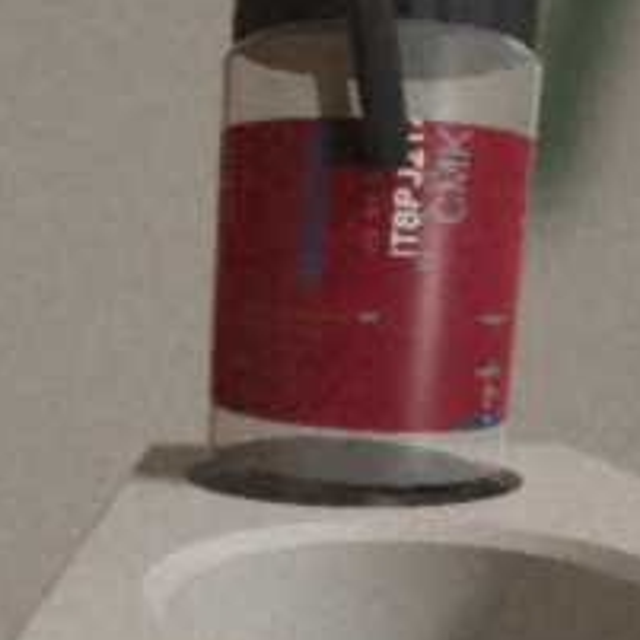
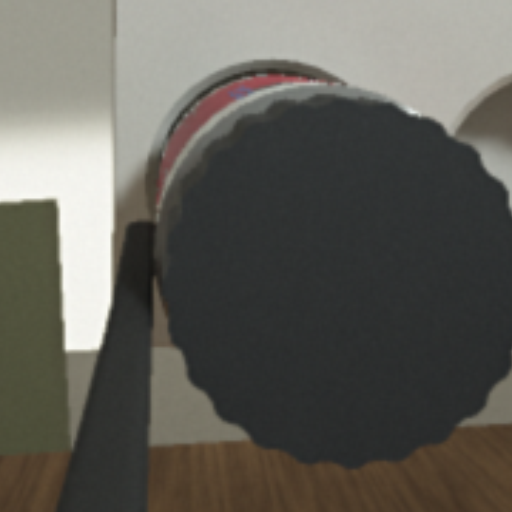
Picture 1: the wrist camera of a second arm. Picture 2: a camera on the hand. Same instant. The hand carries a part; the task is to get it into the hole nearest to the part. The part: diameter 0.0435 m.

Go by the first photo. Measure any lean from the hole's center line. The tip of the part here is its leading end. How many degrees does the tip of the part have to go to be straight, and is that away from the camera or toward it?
3°, toward the camera
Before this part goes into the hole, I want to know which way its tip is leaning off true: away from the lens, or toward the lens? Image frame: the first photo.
Away from the lens
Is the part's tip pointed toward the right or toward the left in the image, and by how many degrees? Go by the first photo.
Toward the left, 3°
